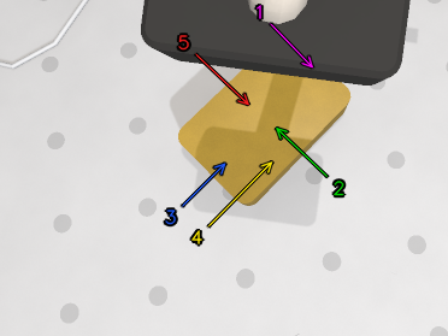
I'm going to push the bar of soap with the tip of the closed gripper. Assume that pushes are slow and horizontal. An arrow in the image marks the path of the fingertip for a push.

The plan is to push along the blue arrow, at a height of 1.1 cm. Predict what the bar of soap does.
It slides along with almost no turn.
